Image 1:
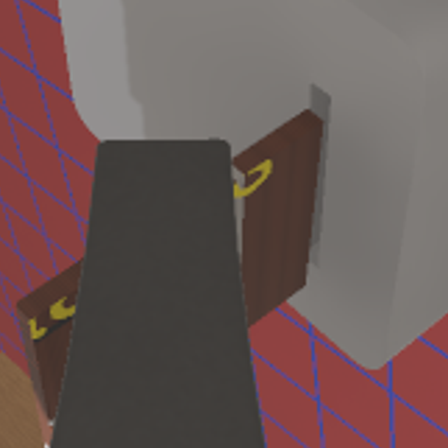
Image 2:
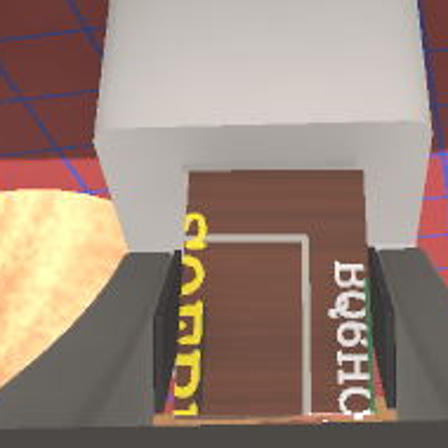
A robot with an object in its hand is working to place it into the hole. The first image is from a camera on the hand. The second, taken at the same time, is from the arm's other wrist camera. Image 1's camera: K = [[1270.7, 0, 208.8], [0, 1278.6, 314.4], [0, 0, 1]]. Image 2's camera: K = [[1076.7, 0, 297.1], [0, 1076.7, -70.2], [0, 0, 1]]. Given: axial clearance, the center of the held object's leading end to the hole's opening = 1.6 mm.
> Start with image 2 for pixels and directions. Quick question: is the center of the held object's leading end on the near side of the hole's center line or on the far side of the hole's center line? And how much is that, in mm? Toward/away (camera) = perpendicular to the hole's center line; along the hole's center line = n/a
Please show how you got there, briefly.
Image 2: leading end at [276, 173], hole at [269, 165]
Image 1: leading end at [307, 202], hole at [314, 182]
Let g be the gap along the axis, d the offset away from image 2's camera, and s the offset to the right in image 2
s ≈ 1.0 mm
In image 2 it looks 1.0 mm out along the axis: 0.88 g + 0.48 d = 1.0
In image 1 it looks 1.2 mm across the axis (down is positive): -0.87 d + 0.49 s = 1.2
Solving: g = 1.6 mm, d = -0.8 mm
=> Near side, 0.8 mm

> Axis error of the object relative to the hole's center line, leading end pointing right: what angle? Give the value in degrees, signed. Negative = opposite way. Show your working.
Leading end at [276, 173]
30 mm back along its center line: [274, 399]
If it were straight, that would be at [278, 398]
The difference has a component of 3.6 px left
At about 8.32 px/mm, that's 3.6 / 8.32 = 0.4 mm
Its back end leans asin(0.4 / 30) = 1° that way, so its leading end points right
=> +1

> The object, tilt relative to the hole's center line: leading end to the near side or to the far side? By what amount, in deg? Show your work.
If it were straight, the object would be seen about 62° from end-on
It's seen about 62° from end-on
Its back end leans 62 - 62 = 0°
=> 0°

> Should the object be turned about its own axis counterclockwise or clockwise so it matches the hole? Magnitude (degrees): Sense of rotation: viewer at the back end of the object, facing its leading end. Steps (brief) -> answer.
Across its leading end, its midline runs from [189, 173] to [363, 173]
Matched to the hole, that would run from [189, 174] to [363, 172]
So it's rolled about 1° clockwise
=> Counterclockwise, 1°
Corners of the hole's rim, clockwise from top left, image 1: [311, 81], [331, 96], [317, 268], [301, 254]
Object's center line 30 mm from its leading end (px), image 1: [57, 380]
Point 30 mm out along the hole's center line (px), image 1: [66, 360]
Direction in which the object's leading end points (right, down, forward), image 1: [0.75, -0.54, 0.38]
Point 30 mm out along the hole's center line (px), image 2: [269, 387]
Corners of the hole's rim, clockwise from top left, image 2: [181, 163], [356, 158], [356, 167], [183, 172]
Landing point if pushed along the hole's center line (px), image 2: [276, 162]
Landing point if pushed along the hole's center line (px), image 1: [320, 194]

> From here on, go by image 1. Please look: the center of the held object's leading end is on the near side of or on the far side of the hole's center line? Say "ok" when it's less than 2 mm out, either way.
ok

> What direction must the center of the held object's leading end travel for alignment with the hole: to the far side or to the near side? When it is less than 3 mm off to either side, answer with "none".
none
